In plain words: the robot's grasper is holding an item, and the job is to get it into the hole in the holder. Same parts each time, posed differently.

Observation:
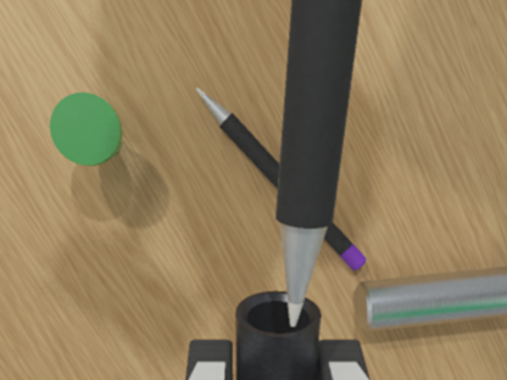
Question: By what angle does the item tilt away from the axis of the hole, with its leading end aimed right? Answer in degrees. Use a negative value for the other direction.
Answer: -2
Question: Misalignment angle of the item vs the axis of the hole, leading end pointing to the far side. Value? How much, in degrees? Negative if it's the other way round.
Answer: -4
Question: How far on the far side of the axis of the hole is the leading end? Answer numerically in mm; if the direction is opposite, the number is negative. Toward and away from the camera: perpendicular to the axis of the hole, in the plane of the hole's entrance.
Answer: -4.9
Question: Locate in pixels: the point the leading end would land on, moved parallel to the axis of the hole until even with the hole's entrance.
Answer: [293, 325]

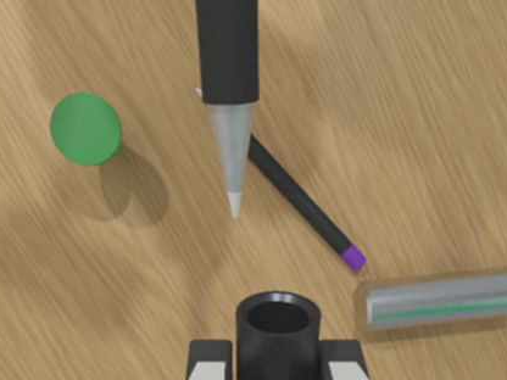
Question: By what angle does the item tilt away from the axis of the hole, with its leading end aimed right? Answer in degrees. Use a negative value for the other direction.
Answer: 2
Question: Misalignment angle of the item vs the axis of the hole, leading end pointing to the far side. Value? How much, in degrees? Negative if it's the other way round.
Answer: -1
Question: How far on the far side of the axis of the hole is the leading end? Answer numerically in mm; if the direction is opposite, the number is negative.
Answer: 8.0
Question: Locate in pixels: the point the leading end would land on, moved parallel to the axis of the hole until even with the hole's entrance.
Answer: [235, 293]

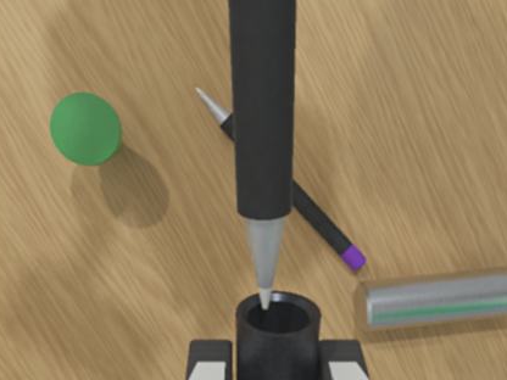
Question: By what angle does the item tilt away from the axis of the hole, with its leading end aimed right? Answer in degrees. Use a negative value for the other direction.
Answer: 2
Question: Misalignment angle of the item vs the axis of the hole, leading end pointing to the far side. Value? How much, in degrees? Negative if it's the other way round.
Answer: 1
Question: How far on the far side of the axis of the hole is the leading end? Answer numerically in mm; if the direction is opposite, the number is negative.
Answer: 1.5
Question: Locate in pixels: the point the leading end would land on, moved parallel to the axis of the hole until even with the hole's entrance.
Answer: [265, 308]

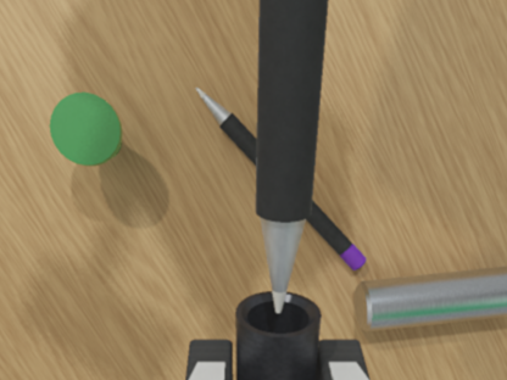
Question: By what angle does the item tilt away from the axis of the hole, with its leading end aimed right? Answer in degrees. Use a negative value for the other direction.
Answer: 0
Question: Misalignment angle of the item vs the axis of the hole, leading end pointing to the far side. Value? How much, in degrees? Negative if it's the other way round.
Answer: 0
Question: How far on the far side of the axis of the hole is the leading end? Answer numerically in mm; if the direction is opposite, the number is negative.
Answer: 0.0
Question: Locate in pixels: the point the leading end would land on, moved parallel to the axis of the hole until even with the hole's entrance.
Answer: [278, 312]

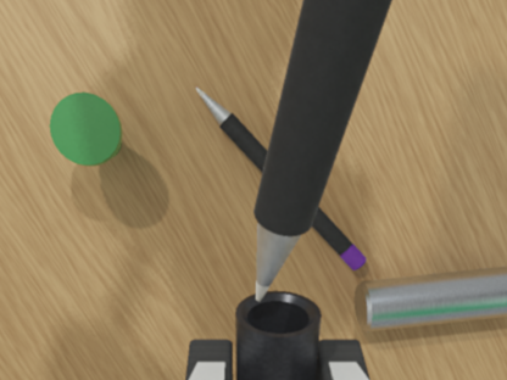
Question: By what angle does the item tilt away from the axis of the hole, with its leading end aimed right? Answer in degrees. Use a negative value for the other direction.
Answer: -11
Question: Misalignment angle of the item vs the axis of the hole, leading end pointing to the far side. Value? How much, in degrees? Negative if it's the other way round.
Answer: 17
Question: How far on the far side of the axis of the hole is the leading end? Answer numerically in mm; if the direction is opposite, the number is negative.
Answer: -0.8
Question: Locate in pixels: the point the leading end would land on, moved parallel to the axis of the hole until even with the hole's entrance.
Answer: [258, 313]

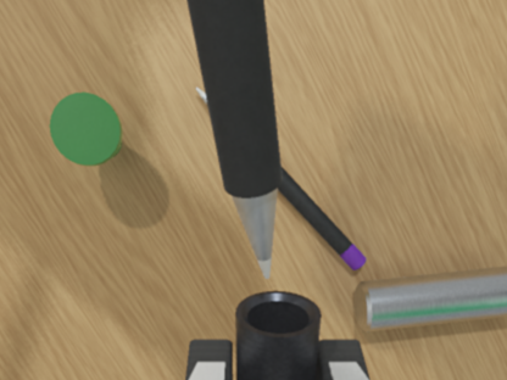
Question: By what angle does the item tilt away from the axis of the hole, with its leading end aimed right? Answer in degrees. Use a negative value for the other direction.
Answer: 8
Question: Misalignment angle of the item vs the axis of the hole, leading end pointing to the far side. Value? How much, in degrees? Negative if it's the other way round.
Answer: 13
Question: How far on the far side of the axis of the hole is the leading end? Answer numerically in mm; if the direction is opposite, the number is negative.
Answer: 1.6
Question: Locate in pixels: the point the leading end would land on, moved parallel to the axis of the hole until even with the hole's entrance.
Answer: [266, 308]

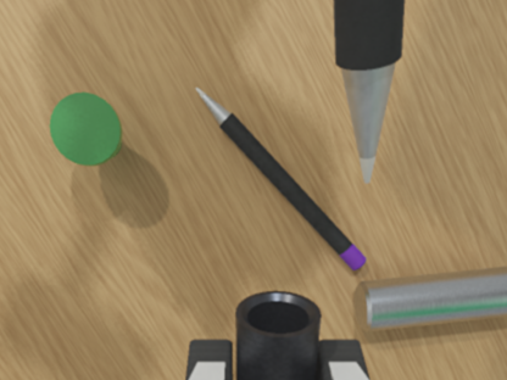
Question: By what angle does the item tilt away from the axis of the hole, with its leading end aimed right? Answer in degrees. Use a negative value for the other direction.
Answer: 7
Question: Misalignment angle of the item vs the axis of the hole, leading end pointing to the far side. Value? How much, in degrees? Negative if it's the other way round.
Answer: 12
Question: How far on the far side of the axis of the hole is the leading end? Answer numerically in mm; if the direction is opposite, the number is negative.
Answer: 7.9
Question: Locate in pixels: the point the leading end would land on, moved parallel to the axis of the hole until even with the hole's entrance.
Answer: [350, 300]

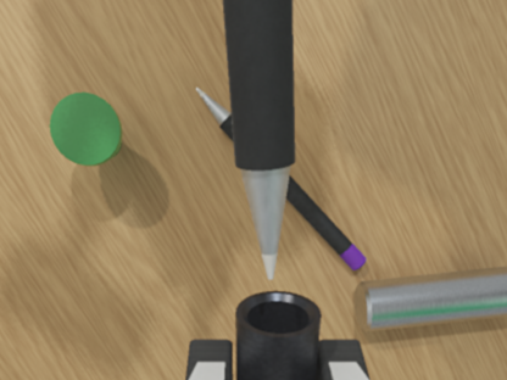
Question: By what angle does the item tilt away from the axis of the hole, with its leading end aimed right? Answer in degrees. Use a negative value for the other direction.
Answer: 4
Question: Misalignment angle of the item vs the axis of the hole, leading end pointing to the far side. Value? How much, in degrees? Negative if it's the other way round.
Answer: -2
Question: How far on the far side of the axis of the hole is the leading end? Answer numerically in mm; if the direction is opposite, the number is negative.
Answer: -3.5
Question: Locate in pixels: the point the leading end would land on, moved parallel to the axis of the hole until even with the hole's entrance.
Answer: [268, 320]
